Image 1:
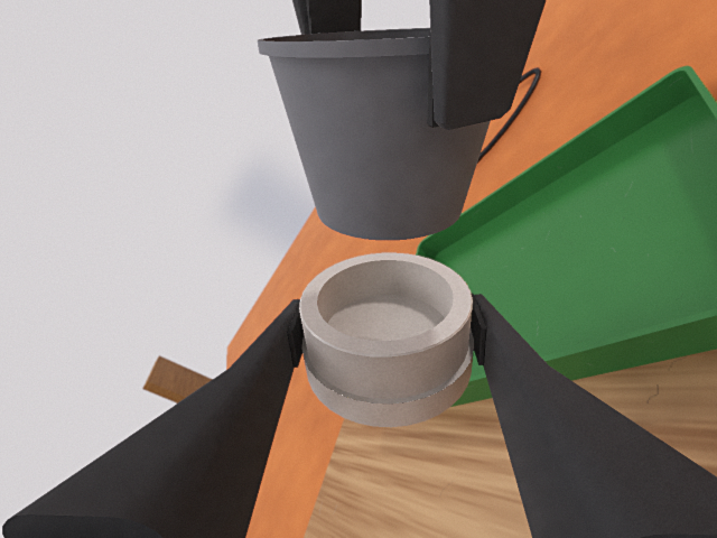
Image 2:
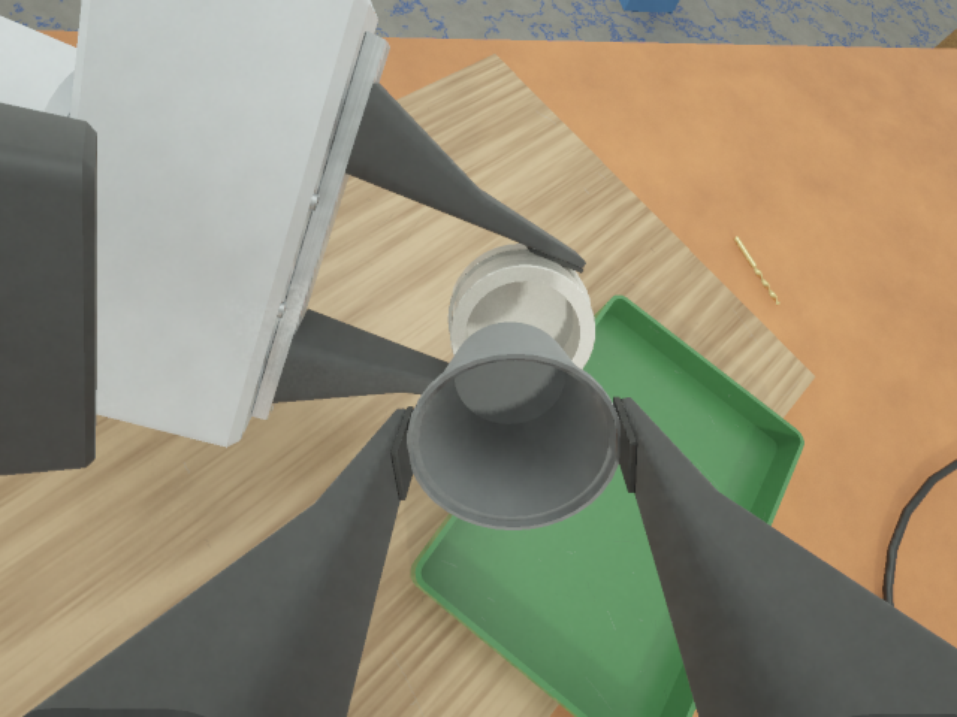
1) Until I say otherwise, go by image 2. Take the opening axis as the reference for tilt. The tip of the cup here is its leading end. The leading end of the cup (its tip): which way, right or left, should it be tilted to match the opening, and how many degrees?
Left, 2°
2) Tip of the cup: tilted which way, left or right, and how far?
2° to the right
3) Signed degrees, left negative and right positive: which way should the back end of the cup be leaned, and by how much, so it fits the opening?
+2°
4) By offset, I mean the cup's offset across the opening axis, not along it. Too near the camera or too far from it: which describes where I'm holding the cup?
Too near the camera.
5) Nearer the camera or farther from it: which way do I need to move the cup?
Farther from it.
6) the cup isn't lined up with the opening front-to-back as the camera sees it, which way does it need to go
back, away from the camera
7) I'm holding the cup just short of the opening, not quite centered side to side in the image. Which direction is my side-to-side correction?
Rightward.
